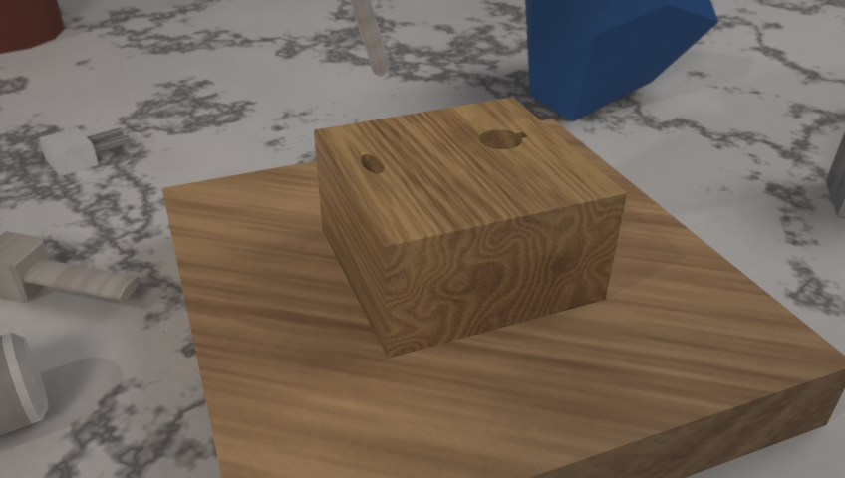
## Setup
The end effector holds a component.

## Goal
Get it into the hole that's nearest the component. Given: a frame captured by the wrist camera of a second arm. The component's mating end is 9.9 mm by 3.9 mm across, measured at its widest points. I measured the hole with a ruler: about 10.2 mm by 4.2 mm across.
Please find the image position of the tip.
[380, 66]
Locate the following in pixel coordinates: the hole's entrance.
[371, 162]
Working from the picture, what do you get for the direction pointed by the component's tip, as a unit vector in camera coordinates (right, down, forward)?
[0.24, 0.75, 0.62]
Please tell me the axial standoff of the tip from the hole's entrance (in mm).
24.2 mm
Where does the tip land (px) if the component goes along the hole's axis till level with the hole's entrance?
[382, 164]
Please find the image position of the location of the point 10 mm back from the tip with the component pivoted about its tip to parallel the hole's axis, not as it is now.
[379, 20]
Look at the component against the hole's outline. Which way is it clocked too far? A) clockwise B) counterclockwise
A
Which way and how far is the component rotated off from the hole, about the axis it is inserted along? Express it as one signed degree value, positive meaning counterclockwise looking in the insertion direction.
-14°
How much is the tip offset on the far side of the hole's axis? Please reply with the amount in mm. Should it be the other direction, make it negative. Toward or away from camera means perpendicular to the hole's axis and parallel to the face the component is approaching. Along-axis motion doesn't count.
-1.0
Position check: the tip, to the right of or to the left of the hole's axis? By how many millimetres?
Right, 2.6 mm
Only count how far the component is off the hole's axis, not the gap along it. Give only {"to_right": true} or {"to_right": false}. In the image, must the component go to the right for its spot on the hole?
{"to_right": false}
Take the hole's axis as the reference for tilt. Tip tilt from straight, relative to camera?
3° away from the camera.
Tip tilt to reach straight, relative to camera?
3° toward the camera.
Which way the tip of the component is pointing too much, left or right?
It points too much to the right.
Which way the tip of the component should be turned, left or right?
It should be turned to the left.
